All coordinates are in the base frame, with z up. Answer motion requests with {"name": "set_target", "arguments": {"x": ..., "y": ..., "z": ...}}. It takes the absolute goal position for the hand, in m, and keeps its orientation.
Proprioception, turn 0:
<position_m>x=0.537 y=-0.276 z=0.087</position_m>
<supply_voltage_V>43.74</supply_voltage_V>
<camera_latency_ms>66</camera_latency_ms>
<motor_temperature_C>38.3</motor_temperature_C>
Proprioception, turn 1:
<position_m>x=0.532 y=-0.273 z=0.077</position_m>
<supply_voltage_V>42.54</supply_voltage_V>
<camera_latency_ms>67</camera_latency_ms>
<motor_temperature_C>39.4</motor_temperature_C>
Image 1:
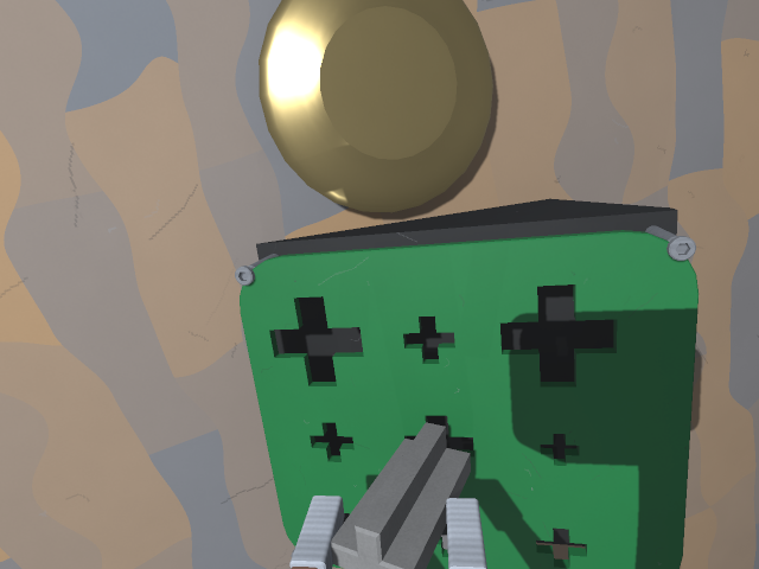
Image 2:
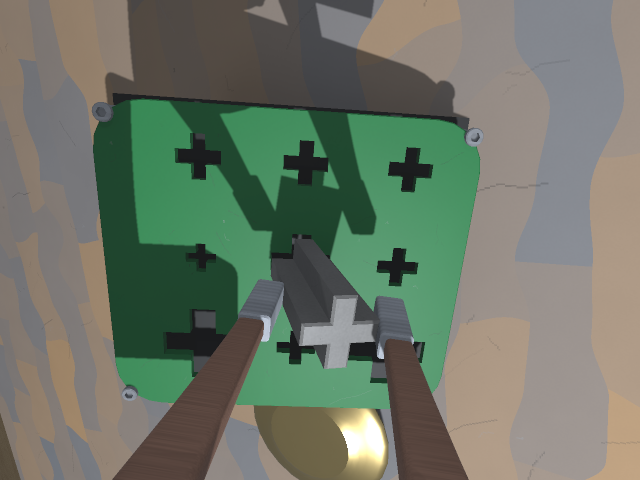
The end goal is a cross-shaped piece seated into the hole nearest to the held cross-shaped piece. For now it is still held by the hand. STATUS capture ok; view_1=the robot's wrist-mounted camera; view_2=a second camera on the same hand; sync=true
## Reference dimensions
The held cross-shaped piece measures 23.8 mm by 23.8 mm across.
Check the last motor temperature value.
39.4 C
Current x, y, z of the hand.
x=0.532 y=-0.273 z=0.077
